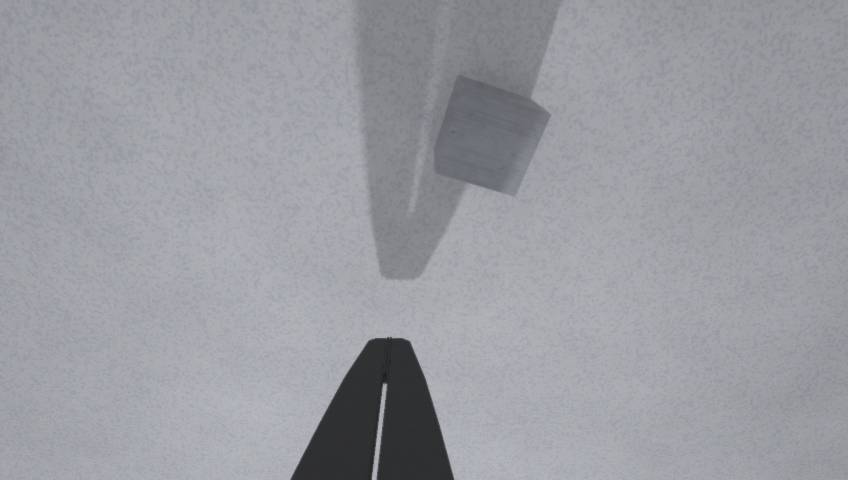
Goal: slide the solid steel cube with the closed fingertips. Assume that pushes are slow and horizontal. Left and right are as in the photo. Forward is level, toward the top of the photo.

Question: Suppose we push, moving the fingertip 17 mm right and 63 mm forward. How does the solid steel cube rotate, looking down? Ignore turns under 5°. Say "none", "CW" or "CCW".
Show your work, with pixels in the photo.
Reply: The push goes from [389, 342] to [451, 144].
In the photo, it goes mostly up.
The center of mass is at [485, 133]. Projected to the push's height, it's at [487, 137].
The push's line passes left of the center of mass.
Pushing up, left of the center of mass, turns it clockwise.
Answer: CW

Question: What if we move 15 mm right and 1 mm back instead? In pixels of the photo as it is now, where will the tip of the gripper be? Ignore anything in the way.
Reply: [436, 345]

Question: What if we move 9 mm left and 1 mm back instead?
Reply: [359, 345]

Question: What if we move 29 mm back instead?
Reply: [393, 407]

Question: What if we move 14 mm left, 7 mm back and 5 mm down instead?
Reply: [349, 348]
